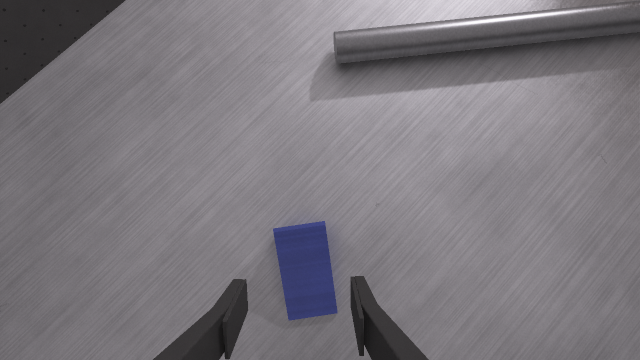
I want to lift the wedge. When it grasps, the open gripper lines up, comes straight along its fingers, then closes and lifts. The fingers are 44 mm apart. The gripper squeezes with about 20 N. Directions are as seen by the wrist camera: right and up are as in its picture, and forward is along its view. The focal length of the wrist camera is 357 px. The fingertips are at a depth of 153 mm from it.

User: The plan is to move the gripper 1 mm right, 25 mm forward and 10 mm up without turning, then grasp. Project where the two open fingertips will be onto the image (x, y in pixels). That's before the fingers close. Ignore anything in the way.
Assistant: (260, 259) and (348, 256)

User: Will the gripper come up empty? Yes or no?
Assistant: Yes

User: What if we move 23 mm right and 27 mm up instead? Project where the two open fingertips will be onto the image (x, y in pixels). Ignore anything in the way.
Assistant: (302, 230) and (404, 228)

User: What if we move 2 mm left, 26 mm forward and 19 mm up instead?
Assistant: (254, 240) and (342, 238)
